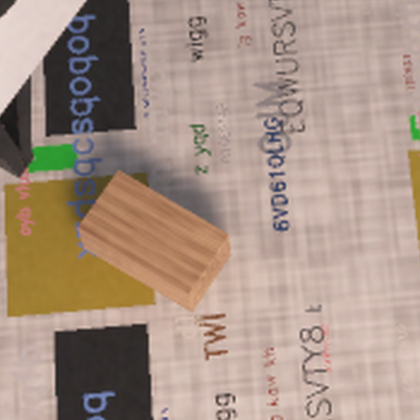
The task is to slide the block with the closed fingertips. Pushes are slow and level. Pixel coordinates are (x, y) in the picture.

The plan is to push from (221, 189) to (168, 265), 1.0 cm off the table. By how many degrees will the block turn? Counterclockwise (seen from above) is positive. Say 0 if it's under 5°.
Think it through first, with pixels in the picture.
In the picture, it goes mostly down.
The center of mass is at (155, 241).
The push's line passes right of the center of mass.
Pushing down, right of the center of mass, turns it clockwise.
Answer: -30
